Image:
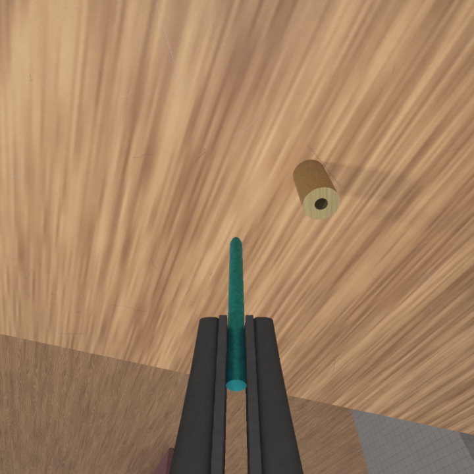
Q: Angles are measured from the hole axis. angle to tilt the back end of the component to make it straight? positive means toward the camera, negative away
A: -2°
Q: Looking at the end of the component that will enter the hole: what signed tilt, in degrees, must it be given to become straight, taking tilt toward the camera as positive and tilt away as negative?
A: 2°
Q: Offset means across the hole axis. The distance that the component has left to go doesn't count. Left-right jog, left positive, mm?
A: -34 mm
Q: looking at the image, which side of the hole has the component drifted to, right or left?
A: left
